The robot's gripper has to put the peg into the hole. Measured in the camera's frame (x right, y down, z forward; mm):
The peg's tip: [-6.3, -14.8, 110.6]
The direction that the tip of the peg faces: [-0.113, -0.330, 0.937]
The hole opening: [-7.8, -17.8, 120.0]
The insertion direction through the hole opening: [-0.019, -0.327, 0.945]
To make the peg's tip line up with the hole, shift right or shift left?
left

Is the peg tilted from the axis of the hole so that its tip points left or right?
left

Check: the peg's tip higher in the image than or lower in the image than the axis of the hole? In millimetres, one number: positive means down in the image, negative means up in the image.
0

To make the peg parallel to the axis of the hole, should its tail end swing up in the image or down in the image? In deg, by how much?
0 degrees
